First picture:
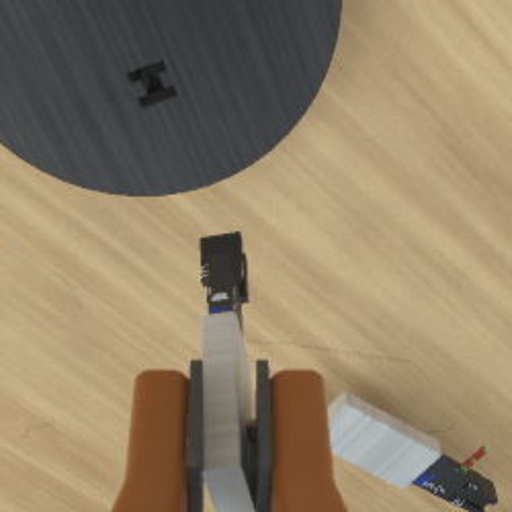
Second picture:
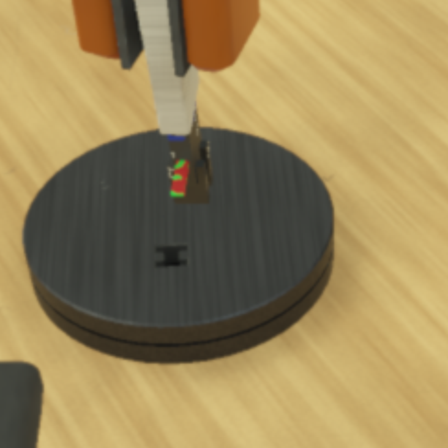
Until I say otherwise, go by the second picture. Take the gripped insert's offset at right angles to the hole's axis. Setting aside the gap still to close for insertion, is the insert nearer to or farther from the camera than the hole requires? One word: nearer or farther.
nearer
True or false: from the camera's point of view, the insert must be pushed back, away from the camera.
True
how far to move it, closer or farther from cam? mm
farther, 15 mm
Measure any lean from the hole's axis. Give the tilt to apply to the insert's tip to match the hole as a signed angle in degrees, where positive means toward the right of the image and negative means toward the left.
-3°
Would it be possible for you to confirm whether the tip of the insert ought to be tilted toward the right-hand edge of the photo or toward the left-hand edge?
It ought to be tilted toward the left-hand edge.
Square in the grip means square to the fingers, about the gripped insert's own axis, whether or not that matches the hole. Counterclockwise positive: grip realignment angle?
-11°
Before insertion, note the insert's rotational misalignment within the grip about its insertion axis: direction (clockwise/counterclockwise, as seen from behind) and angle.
Counterclockwise, 11°
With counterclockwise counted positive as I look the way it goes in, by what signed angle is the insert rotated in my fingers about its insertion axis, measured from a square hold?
11°
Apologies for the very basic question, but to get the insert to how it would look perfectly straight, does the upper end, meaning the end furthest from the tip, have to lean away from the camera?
Yes
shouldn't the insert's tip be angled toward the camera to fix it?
yes
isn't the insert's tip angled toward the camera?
no
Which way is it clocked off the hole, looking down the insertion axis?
Clockwise
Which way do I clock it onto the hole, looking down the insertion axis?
Counterclockwise
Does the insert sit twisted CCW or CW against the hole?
It sits twisted 10° CW.
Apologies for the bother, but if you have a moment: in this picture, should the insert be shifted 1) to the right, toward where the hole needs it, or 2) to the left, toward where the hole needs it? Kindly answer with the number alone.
2
